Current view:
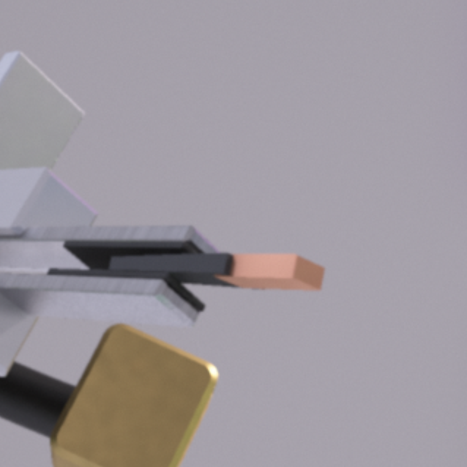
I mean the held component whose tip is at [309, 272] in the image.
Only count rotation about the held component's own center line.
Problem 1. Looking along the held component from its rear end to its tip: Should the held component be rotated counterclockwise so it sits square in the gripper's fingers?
Yes

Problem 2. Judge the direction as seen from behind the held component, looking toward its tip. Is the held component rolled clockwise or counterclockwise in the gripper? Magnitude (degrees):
18° clockwise

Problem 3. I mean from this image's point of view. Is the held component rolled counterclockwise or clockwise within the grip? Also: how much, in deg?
18° counterclockwise

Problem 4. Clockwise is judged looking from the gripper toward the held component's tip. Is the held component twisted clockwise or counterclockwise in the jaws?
Clockwise
